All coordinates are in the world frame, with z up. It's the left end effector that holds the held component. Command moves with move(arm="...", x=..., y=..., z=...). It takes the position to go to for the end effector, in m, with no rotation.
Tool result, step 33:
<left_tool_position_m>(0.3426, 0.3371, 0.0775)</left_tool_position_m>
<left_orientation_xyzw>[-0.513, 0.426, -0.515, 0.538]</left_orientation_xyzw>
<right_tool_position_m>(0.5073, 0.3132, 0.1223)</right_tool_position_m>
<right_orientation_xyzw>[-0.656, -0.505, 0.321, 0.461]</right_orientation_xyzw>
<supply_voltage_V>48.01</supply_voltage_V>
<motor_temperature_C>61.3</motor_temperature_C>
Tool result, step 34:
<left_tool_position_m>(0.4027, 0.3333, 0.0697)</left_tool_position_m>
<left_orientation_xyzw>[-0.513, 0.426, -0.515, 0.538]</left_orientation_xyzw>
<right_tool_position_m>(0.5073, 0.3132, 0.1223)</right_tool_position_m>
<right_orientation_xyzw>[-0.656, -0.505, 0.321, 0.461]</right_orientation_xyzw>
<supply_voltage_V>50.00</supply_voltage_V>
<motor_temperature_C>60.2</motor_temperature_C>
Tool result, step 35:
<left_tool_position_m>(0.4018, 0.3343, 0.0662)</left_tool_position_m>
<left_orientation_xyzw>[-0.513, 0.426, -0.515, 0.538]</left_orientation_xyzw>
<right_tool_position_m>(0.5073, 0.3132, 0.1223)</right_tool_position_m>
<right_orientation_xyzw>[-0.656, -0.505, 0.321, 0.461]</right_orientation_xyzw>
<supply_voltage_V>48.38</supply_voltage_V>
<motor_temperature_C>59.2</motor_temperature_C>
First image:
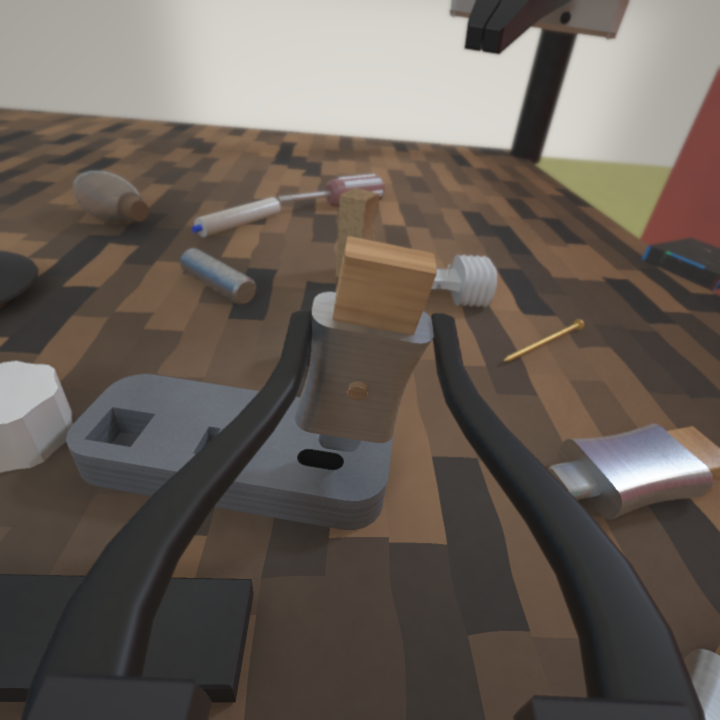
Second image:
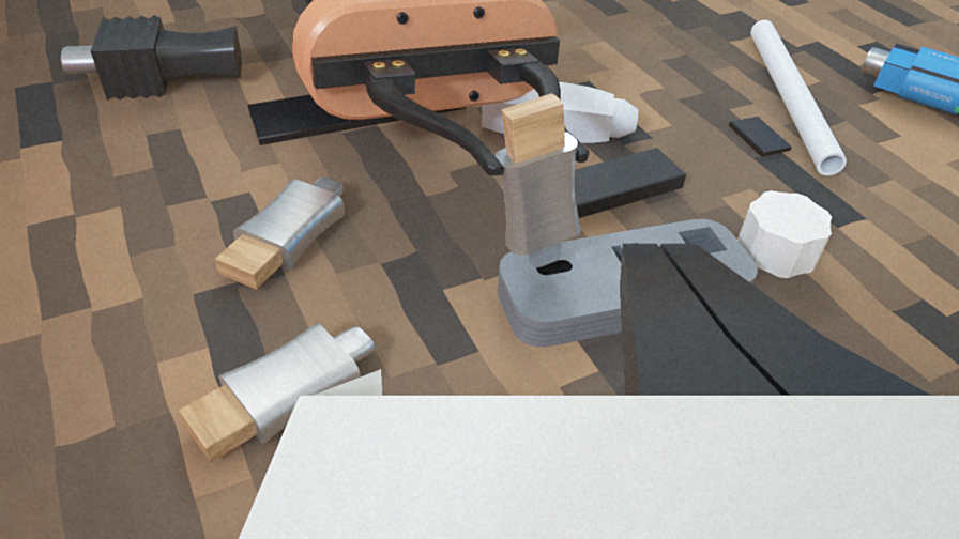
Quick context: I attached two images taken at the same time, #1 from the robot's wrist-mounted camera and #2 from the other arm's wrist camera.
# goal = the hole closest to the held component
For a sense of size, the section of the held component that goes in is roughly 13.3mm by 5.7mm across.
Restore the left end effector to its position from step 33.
move(arm="left", x=0.3426, y=0.3371, z=0.0775)
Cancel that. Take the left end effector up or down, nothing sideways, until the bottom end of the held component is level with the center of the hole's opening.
move(arm="left", x=0.4018, y=0.3343, z=0.0598)
